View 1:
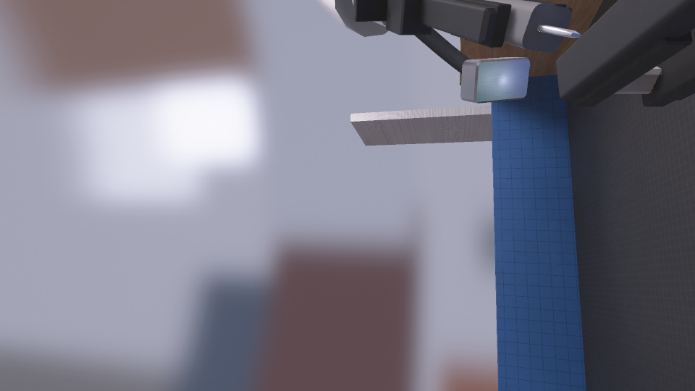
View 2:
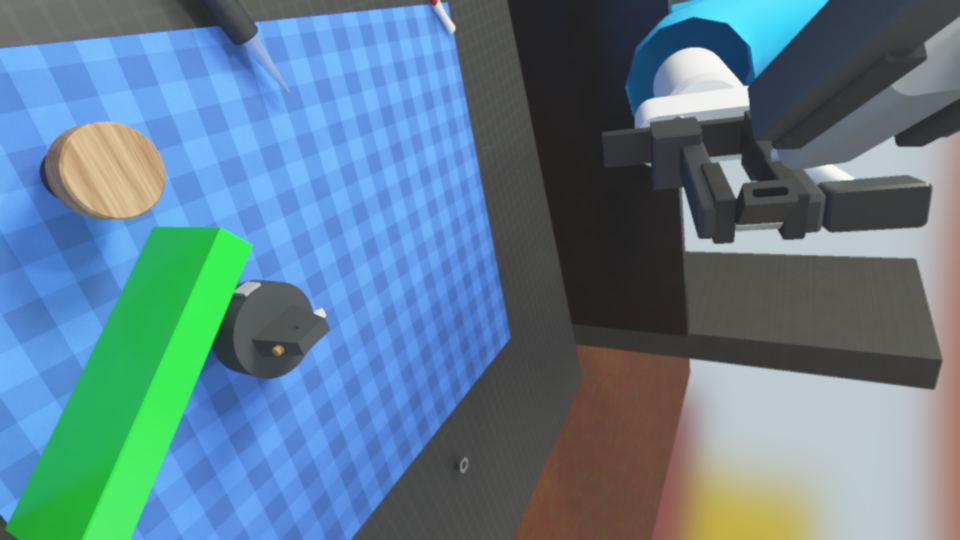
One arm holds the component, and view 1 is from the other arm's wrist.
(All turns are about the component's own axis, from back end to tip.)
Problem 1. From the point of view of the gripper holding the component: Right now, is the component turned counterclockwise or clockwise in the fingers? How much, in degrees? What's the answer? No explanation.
counterclockwise, 8°
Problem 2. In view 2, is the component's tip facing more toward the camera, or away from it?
away
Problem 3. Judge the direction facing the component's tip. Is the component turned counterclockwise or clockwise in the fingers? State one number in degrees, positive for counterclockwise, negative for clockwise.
-8
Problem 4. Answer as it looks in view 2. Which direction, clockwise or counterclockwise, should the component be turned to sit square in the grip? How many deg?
clockwise, 8°
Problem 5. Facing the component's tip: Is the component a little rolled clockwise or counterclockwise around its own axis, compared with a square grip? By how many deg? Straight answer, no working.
clockwise, 8°
